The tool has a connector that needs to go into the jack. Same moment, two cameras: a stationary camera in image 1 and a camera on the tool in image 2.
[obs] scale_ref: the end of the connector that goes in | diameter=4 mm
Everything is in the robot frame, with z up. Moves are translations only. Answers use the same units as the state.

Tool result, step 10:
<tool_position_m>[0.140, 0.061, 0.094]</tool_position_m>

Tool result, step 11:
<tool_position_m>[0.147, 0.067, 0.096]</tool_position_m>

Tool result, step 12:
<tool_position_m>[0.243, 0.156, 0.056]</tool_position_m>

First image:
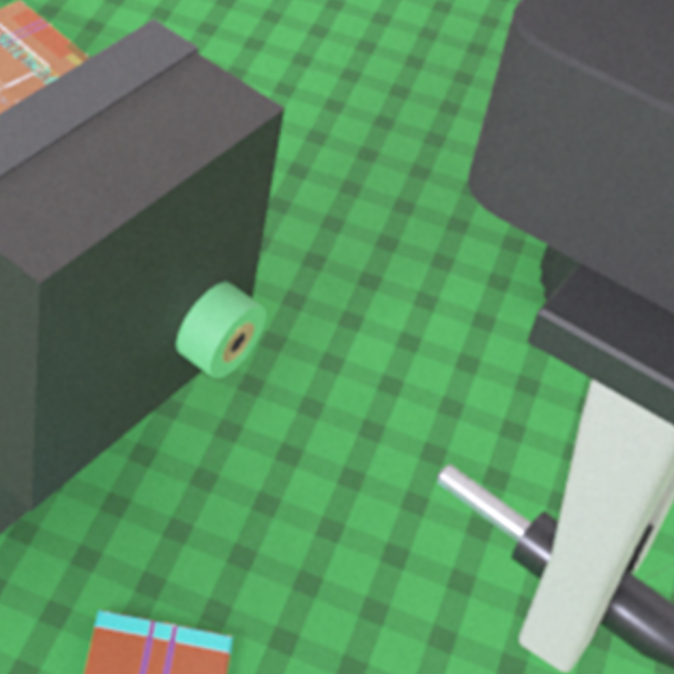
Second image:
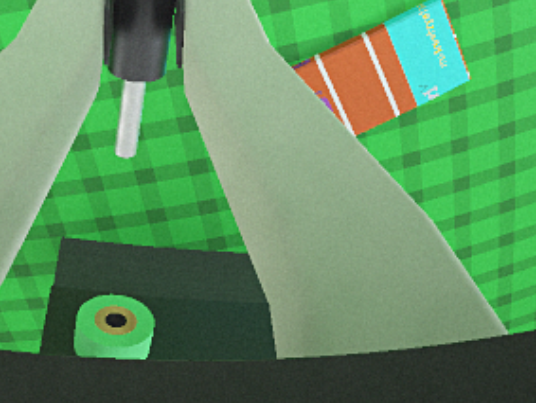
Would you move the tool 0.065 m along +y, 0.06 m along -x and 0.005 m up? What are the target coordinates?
[0.183, 0.221, 0.061]
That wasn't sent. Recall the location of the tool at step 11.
[0.147, 0.067, 0.096]
